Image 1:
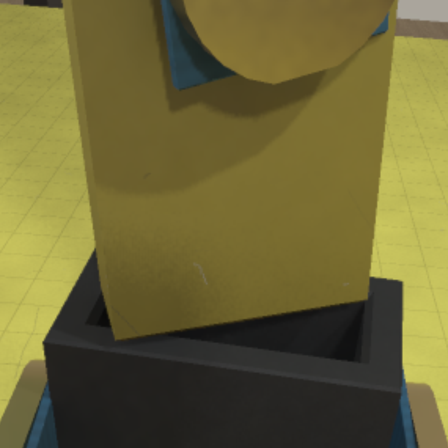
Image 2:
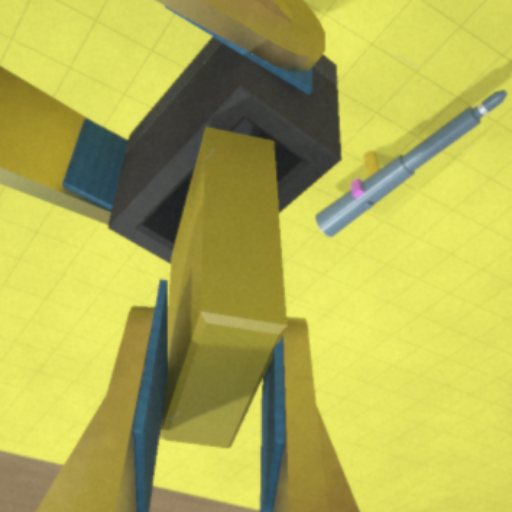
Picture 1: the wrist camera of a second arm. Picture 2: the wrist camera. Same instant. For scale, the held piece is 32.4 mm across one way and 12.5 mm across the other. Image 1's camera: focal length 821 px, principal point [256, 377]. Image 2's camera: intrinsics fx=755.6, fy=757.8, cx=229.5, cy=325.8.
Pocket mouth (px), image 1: [235, 307]
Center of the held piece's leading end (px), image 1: [232, 299]
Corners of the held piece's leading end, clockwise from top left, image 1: [110, 295], [328, 262], [356, 302], [122, 340]
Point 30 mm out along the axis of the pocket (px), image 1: [249, 80]
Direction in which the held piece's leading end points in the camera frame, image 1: [0.00, 0.78, 0.62]
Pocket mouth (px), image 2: [217, 197]
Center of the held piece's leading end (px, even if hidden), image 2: [218, 200]
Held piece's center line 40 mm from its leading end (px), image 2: [217, 362]
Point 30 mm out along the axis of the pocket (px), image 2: [205, 314]
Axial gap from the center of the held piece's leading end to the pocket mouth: 1.2 mm
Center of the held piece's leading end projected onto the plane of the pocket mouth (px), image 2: [219, 196]
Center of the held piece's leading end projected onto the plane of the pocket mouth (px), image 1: [232, 306]
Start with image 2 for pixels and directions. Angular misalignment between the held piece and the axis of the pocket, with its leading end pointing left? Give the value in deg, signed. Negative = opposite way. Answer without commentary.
4
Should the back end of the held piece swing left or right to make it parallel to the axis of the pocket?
Left
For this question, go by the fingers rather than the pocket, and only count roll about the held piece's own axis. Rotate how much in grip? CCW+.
+11°
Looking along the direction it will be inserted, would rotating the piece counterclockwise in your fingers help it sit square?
Yes
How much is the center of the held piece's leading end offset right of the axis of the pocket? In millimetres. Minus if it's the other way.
0.3
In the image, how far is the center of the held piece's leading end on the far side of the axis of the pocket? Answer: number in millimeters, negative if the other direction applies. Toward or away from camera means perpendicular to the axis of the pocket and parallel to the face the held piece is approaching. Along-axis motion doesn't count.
-0.3
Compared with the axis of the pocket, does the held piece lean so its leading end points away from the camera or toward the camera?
Away
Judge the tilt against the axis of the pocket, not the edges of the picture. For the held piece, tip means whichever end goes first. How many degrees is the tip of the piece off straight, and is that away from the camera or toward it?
2°, away from the camera
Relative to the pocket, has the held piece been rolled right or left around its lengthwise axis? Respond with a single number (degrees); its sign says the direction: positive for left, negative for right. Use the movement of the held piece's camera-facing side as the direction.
24
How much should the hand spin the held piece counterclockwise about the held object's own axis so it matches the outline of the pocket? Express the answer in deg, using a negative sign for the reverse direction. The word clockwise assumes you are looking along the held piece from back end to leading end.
-24
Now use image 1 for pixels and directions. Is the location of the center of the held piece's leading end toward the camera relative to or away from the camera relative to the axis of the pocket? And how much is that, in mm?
Away, 0.1 mm
